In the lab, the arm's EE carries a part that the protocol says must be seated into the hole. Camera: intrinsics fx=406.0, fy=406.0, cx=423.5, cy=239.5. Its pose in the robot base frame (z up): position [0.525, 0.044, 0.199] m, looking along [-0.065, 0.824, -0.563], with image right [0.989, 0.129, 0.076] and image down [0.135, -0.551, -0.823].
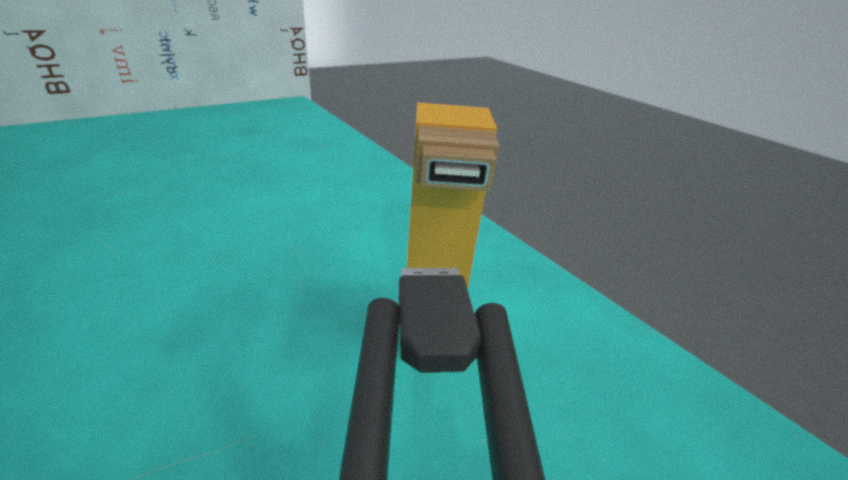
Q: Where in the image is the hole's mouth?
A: x=457, y=173
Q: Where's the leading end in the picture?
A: x=429, y=276
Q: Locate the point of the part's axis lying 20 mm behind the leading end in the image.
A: x=435, y=313
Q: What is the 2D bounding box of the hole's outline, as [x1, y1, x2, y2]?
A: [428, 160, 487, 184]
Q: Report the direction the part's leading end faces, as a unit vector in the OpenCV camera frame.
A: [-0.08, -0.52, 0.85]
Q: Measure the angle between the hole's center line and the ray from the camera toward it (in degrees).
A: 25
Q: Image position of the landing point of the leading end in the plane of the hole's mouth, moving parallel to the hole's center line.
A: x=429, y=237
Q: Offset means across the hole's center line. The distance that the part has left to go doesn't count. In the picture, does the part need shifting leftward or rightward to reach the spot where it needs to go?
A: It needs shifting rightward.
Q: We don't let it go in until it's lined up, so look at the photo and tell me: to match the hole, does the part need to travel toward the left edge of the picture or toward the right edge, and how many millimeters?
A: Toward the right edge, 13 mm
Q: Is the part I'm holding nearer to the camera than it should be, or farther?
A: It's farther than it should be.
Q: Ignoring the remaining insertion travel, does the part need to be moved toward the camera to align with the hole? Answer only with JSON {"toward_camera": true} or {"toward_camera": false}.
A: {"toward_camera": true}
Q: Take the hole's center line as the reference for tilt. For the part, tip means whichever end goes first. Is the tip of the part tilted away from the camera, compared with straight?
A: Yes
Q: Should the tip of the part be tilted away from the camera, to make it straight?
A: No
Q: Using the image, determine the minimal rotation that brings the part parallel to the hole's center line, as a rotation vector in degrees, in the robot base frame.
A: [3, 0, -5]
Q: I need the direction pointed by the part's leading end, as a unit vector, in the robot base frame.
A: [-0.21, 0.98, -0.06]
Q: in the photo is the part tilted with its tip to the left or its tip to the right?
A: left
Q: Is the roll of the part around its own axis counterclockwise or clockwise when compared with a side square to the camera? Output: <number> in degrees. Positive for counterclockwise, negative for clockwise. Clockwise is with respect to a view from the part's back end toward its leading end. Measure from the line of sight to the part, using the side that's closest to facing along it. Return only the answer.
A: -11
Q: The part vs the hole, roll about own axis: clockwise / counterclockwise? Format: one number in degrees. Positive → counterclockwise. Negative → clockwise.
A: 1
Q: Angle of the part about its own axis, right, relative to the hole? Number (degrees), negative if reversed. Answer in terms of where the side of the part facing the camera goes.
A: -1
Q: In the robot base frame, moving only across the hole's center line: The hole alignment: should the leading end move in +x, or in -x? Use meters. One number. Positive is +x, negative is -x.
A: 0.008
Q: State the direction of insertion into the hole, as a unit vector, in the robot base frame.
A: [-0.13, 0.99, 0.00]
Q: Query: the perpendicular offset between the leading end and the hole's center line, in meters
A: 0.031
